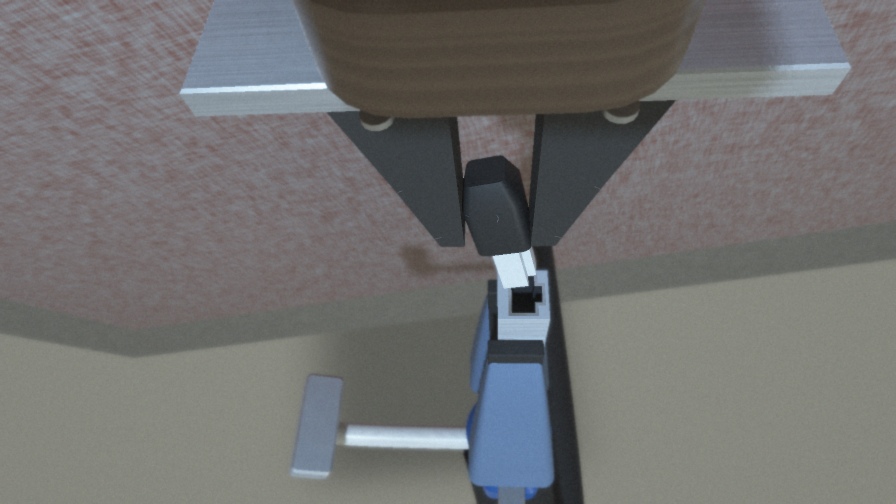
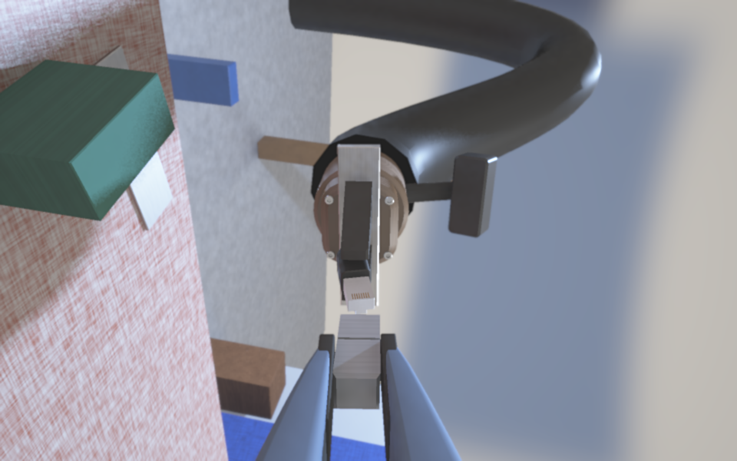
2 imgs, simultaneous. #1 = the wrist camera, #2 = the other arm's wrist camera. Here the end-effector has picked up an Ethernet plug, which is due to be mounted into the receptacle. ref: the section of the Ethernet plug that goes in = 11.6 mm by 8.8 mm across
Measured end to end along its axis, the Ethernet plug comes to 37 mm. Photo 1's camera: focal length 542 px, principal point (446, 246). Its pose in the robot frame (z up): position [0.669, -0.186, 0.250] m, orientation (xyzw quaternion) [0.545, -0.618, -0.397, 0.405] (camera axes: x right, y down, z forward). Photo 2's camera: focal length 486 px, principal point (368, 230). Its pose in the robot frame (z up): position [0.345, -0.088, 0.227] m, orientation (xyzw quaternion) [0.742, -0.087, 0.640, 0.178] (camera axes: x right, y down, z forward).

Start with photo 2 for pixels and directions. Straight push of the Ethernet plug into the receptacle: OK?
Not yet. Tilt the Ethernet plug's rear end 12° right and 11° away from the camera, pivoting on its tip. Shift the Ethernet plug 2 mm away from the camera. Then slide it straight in.

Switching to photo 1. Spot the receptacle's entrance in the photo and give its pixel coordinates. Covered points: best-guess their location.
(523, 294)

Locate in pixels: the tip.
(516, 270)

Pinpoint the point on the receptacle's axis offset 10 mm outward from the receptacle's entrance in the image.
(524, 279)

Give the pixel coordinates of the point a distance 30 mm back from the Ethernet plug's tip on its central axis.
(492, 193)

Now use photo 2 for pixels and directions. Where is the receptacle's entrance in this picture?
(360, 330)

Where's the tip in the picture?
(361, 305)

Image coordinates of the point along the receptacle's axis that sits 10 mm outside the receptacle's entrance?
(361, 317)

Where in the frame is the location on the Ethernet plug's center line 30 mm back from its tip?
(351, 262)

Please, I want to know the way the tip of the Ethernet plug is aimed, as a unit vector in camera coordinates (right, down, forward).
[0.17, 0.55, -0.82]

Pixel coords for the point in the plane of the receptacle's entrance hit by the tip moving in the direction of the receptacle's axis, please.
(360, 325)

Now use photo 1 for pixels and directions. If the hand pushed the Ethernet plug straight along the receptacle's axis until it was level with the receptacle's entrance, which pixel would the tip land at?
(514, 293)

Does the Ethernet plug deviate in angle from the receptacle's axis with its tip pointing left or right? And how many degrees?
Right, 13°
